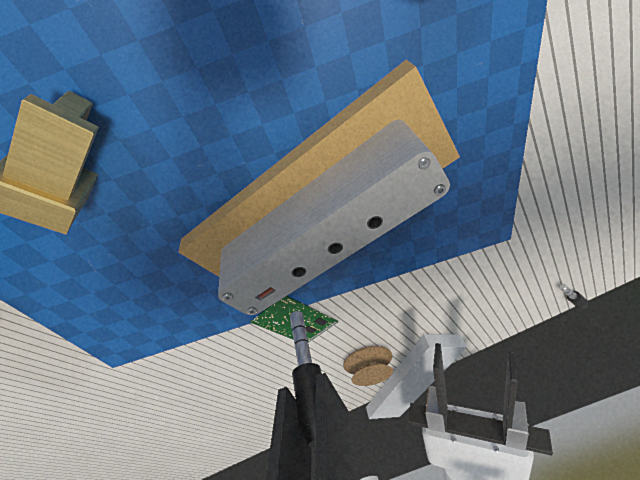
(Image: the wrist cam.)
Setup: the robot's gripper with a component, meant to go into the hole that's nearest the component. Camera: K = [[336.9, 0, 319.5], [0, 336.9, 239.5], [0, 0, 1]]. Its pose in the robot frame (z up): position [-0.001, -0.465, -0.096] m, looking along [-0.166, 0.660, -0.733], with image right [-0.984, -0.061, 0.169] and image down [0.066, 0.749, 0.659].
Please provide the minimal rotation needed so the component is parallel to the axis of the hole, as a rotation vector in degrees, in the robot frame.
[-2, 2, 0]
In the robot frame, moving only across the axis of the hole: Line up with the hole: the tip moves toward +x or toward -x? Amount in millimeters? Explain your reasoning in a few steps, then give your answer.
Move to the right ≈ 4.7 mm, along [-0.99, -0.12, 0.00]
Move further from the camera ≈ -0.8 mm, along [-0.12, 0.99, 0.00]
x: 4.7 × -0.99 + -0.8 × -0.12 = -4.6 mm
So: -x, 4.6 mm
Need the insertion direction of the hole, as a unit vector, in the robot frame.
[0.00, 0.00, -1.00]
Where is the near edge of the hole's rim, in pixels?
(298, 267)
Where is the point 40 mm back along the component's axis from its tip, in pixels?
(310, 394)
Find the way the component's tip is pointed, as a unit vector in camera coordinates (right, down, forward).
[-0.20, -0.64, 0.75]
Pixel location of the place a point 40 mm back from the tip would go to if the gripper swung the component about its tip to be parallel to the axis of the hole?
(307, 395)
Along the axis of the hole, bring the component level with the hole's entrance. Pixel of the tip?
(290, 274)
